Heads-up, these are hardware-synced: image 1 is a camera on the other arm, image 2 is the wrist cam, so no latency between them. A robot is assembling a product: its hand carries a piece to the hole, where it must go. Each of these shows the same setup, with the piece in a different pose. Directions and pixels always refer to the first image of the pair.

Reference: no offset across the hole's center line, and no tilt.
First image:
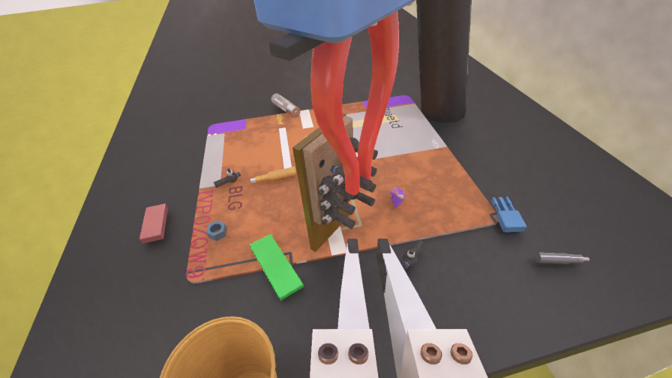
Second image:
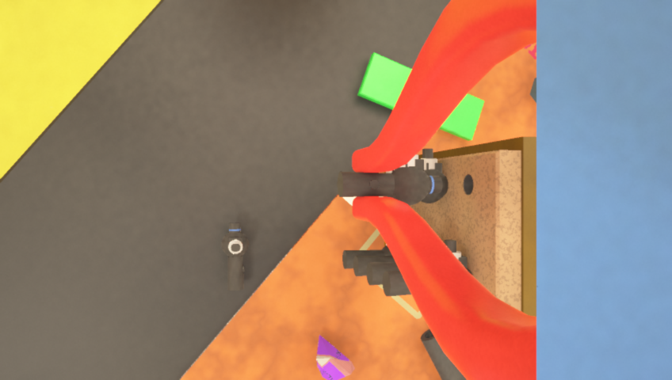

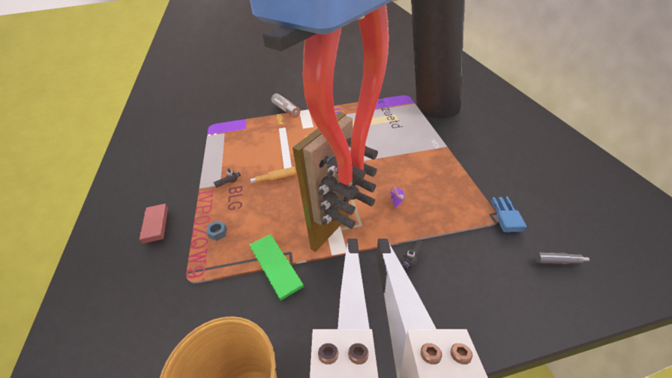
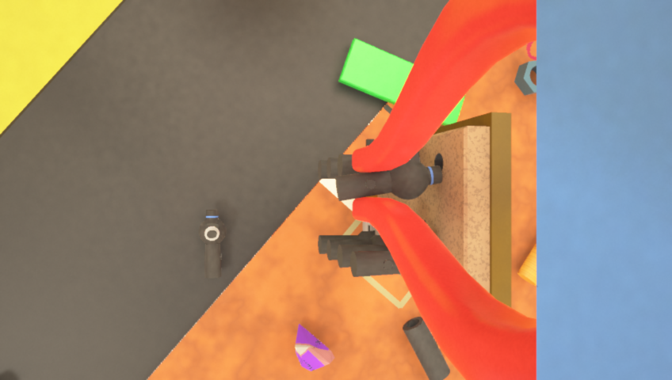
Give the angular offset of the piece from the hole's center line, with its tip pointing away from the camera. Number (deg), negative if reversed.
-11
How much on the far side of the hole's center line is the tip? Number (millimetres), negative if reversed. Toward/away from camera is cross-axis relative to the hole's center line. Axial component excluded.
0.7
